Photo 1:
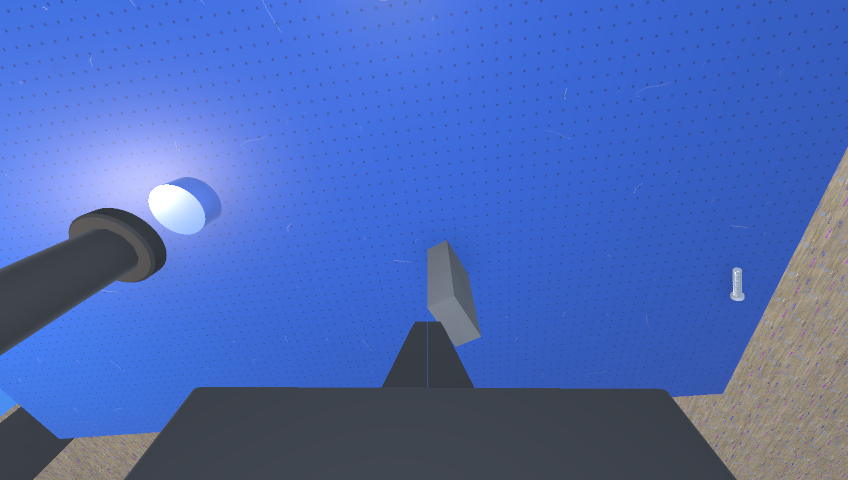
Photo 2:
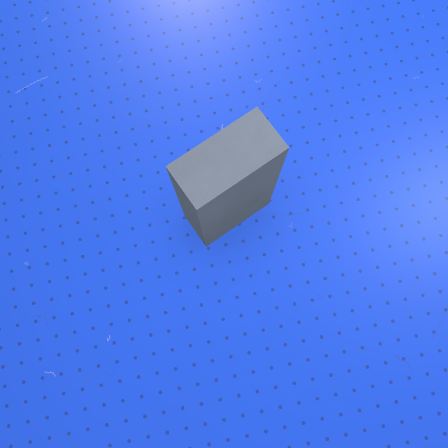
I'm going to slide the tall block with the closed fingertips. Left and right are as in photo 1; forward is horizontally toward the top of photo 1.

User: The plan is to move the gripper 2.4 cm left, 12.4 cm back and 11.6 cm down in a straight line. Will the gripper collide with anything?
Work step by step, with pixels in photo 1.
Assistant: Path of the gripper's tip: [427, 324] to [403, 335]
Height above the table: 20.2 cm to 8.6 cm
Nothing is in the way.
Answer: No.
